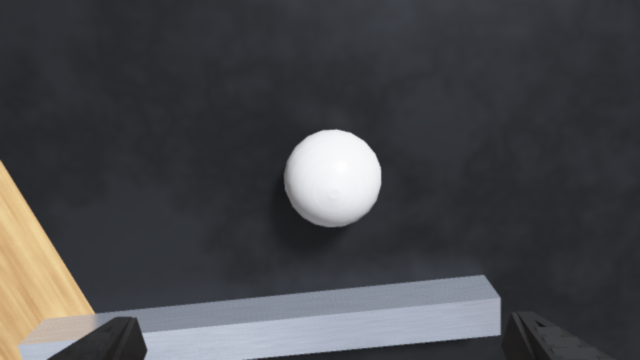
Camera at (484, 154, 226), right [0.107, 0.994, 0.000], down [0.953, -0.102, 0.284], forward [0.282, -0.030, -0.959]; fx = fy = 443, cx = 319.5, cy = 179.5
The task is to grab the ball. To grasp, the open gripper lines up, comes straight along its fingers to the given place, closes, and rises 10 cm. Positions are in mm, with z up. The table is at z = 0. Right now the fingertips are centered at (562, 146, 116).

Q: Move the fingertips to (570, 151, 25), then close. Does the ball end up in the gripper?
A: No

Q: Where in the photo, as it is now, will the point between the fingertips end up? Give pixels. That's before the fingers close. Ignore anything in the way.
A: (332, 230)
